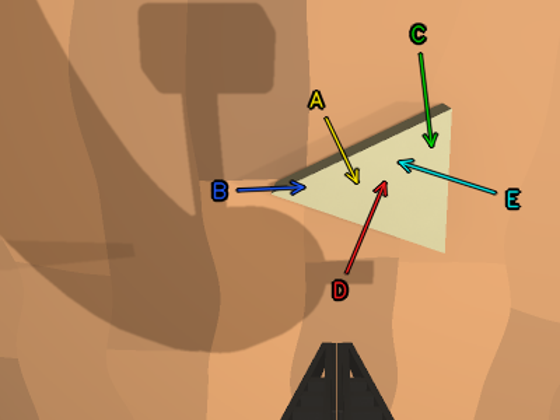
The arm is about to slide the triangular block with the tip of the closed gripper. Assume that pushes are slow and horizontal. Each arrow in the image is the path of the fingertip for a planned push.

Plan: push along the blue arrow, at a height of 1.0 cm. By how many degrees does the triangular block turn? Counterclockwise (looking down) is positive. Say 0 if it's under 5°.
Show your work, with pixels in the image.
The push goes from (238, 190) to (303, 187).
In the image, it goes mostly right.
The center of mass is at (386, 182).
The push's line passes through the center of mass.
Pushing right, through the center of mass, slides it with almost no turn.
Answer: 0
